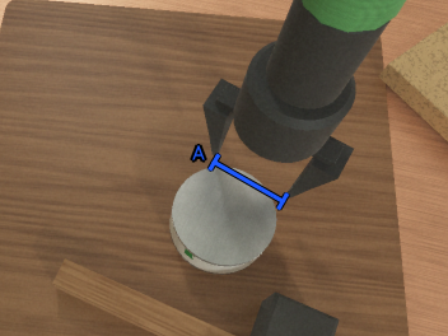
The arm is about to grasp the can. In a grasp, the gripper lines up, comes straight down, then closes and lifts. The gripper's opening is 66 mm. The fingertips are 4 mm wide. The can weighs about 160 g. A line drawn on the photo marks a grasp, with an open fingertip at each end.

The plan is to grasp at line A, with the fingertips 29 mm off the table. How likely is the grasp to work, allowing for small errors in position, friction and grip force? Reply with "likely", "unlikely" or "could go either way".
unlikely
